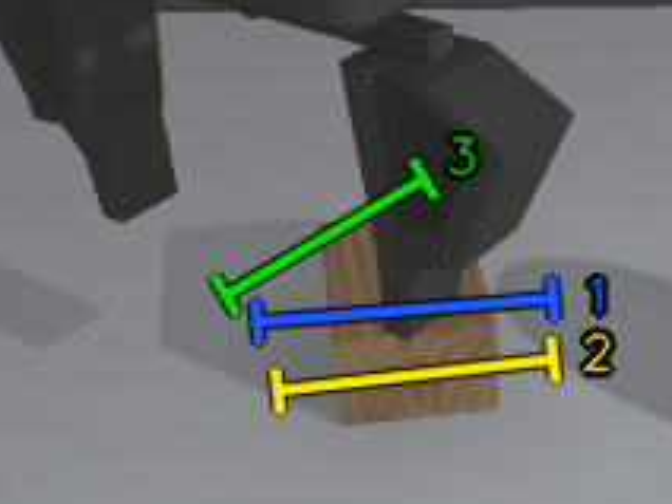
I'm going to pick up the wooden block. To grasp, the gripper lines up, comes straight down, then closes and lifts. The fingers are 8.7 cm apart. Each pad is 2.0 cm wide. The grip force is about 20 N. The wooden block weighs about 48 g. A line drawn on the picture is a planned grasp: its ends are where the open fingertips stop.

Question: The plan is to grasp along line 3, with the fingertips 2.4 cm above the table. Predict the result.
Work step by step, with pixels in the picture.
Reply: Open fingertips: (225, 295) and (423, 178)
Way in: clear.
The fingers overlap it by 0.5 cm from their tips.
They meet a corner or a slope.
That's too steep for friction to hold.
Answer: It slips out as the fingers close.
